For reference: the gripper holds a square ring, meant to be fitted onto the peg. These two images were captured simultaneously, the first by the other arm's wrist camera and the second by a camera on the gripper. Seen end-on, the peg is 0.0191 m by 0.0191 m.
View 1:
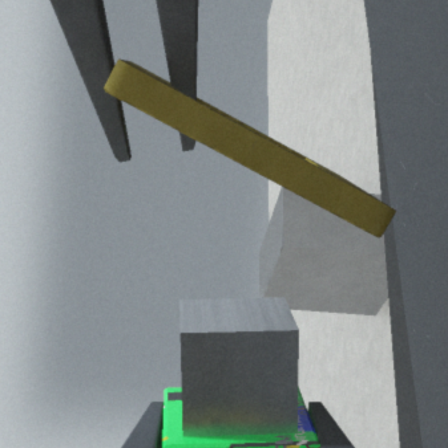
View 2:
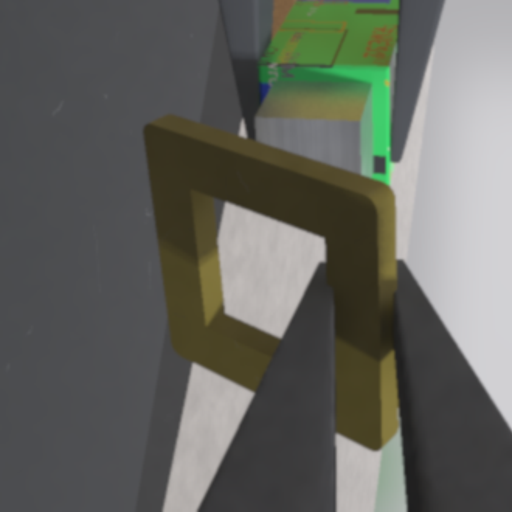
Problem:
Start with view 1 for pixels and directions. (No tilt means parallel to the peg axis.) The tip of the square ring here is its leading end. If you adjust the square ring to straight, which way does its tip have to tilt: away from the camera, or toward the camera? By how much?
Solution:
Away from the camera, 4 degrees

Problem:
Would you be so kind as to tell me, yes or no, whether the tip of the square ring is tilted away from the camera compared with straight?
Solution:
No

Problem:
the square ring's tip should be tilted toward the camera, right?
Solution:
no

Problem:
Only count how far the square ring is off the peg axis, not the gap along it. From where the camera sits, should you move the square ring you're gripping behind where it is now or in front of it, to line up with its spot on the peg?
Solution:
In front

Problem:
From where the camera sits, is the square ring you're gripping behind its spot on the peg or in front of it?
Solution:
Behind

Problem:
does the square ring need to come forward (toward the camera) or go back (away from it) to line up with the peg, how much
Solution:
forward, 5.7 mm

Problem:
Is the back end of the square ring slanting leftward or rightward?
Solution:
It slants rightward.

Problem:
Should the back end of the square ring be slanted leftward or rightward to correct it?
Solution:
It should be slanted leftward.
